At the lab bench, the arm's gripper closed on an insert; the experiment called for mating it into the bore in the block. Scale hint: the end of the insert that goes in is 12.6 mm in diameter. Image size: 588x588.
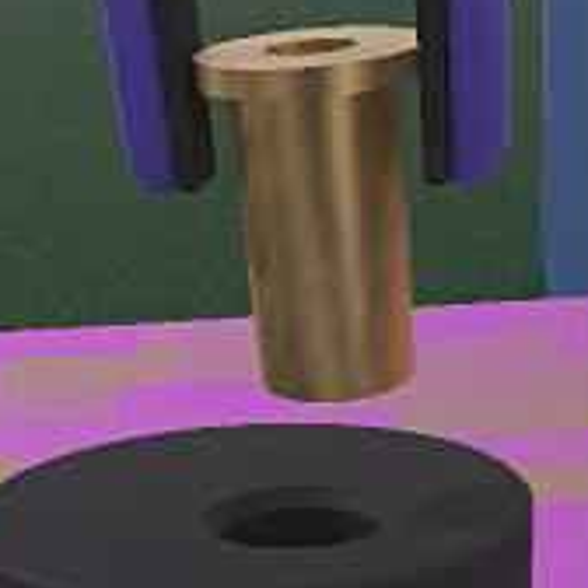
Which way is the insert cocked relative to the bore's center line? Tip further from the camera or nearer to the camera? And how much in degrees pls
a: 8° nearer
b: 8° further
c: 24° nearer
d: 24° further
b
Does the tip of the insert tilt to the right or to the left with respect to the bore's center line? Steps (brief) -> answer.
Tip at (338, 373)
20 mm back along its center line: (316, 115)
If it were straight, that would be at (328, 110)
The difference has a component of 13.0 px to the left
At about 13.35 px/mm, that's 13.0 / 13.35 = 1.0 mm
Its back end leans asin(1.0 / 20) = 3° that way, so its tip points to the right
So: right
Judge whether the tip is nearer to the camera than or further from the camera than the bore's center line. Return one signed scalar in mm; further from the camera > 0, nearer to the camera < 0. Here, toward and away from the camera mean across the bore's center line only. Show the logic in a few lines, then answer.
Tip at (338, 373), bore at (299, 515)
Gap along the axis ≈ 10.5 mm
Pushed straight in, it lands at (342, 496)
Its miss has a component of 17.1 px further from the camera
Scale that way ≈ 3.73 px/mm
Offset = 17.1 / 3.73 = 4.6 mm
So: 4.6
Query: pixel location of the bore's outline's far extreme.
(299, 491)
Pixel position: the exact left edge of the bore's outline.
(219, 518)
